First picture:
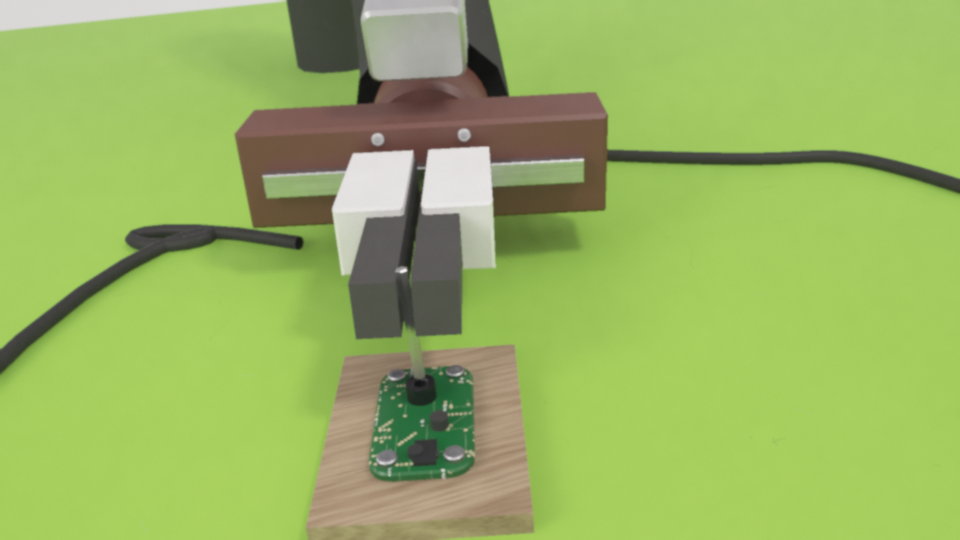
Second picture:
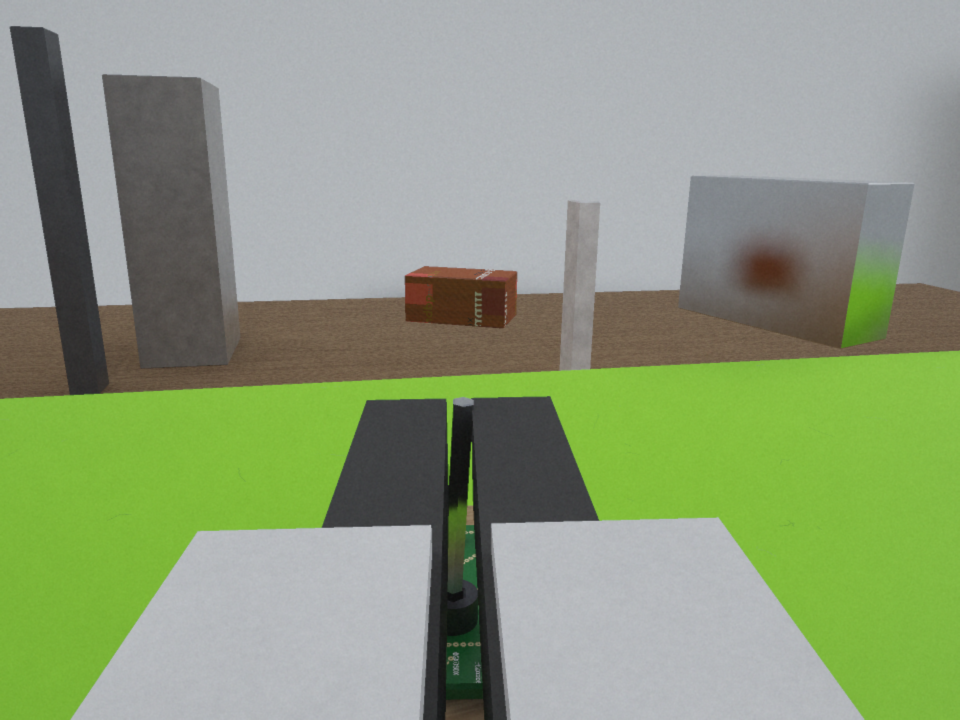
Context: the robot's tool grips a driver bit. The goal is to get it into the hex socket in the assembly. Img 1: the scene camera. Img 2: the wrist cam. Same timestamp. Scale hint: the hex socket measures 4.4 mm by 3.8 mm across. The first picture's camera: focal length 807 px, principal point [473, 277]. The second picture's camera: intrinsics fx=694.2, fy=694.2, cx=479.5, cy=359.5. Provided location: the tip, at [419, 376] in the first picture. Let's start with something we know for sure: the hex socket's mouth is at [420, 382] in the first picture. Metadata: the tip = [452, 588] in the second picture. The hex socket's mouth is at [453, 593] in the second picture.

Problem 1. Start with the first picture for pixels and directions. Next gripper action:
Tilt the driver bit's top 2 deg right and 3 deg to the near side, pivoting on its tip. Move the driver bit 0.8 mm to the near side. Then guide it straight in.
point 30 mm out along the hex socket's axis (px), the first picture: [409, 296]
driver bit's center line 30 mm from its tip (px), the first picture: [404, 287]
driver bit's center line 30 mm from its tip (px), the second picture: [461, 434]
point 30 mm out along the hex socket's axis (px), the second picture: [453, 438]
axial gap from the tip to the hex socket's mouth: 1.7 mm
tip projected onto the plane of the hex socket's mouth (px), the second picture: [452, 596]
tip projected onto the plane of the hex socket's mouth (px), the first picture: [420, 380]
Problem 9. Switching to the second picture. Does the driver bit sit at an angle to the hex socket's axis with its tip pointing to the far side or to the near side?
far side
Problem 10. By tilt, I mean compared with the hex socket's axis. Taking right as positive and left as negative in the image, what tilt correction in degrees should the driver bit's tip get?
3°
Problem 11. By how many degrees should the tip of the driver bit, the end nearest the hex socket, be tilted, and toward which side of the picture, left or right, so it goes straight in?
3° to the right
